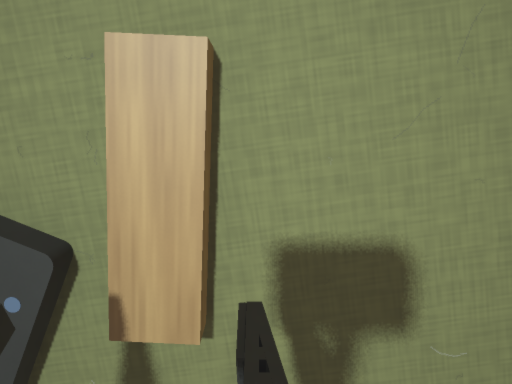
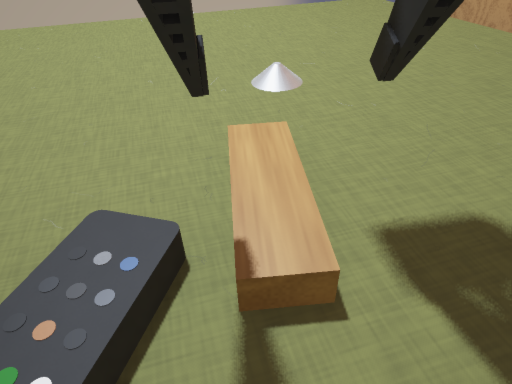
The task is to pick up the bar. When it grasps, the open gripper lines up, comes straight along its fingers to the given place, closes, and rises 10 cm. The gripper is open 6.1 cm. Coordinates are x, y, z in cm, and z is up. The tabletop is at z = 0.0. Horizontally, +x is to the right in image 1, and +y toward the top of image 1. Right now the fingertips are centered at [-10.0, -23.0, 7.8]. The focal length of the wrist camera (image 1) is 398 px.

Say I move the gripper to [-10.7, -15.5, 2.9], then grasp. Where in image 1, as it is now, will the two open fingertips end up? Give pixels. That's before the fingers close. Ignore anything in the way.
[54, 54] and [226, 52]

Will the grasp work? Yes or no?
No

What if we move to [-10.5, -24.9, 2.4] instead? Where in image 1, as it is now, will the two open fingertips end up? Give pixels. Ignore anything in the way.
[83, 296] and [232, 296]

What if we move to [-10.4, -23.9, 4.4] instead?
[60, 294] and [233, 293]
